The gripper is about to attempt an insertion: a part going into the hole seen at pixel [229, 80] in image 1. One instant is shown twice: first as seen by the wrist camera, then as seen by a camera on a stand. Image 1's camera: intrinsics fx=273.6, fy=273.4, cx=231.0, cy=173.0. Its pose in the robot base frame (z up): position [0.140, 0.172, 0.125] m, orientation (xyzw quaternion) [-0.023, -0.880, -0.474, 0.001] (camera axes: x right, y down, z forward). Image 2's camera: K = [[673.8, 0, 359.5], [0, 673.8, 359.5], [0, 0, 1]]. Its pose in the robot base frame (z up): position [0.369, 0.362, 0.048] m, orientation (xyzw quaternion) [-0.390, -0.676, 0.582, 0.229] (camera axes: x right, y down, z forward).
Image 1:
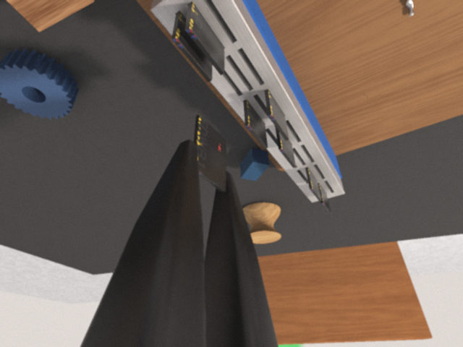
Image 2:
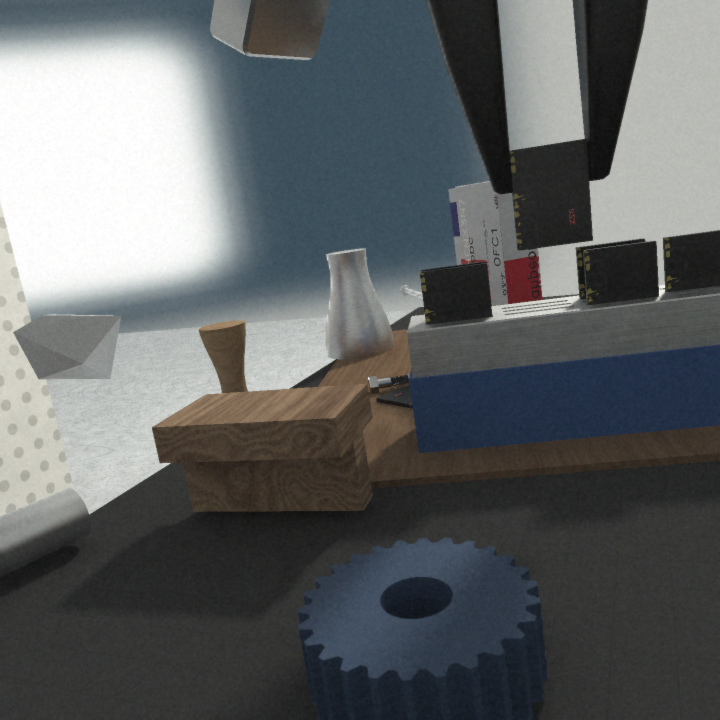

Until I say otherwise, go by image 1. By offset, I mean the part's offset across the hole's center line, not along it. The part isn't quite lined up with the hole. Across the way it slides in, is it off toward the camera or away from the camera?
away
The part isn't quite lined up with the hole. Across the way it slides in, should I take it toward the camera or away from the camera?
toward
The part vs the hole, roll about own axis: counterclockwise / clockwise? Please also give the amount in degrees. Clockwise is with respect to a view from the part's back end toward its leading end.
0°
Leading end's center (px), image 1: (212,128)
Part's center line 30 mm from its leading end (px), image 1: (209,178)
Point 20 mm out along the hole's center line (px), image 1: (230,106)
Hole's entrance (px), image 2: (539,310)
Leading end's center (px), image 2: (554,245)
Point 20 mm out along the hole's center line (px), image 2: (534,254)
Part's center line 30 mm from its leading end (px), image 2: (547,151)
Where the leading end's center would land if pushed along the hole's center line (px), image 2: (560,315)
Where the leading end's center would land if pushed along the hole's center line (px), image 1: (212,97)
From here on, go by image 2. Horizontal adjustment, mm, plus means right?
-6.8 mm
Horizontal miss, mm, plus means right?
6.8 mm
